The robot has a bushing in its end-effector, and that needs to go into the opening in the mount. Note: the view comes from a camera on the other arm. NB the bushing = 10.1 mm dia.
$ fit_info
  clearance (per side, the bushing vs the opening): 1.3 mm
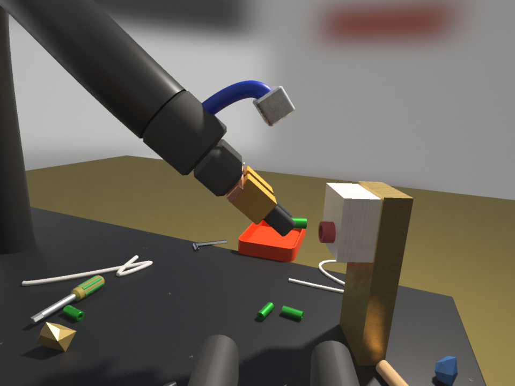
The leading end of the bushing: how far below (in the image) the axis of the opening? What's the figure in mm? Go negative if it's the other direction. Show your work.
Tip at [305, 223], opening at [320, 232]
Gap along the axis ≈ 15.1 mm
Pushed straight in, it lands at [321, 223]
Its miss has a component of 8.2 px toward the top of the picture
Scale that way ≈ 1.06 px/mm
Offset = 8.2 / 1.06 = 7.7 mm
So: -7.7
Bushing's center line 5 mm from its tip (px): [300, 223]
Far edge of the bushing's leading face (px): [304, 223]
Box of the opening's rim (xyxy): [319, 225, 322, 238]
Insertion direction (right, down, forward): [1.00, 0.03, 0.06]
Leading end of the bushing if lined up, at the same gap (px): [305, 231]
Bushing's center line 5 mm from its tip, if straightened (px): [300, 223]
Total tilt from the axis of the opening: 0 degrees
